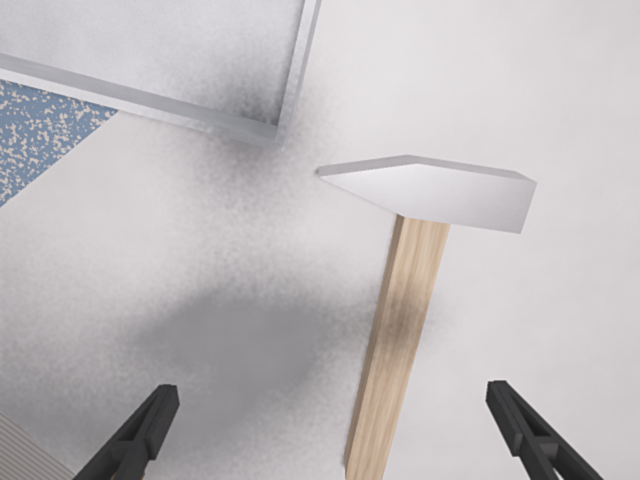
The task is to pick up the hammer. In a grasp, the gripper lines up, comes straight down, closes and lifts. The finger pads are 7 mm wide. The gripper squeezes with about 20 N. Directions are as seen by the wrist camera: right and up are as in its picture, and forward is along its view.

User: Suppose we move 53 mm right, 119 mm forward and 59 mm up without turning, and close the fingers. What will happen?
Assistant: A finger hits the hammer on the way in.
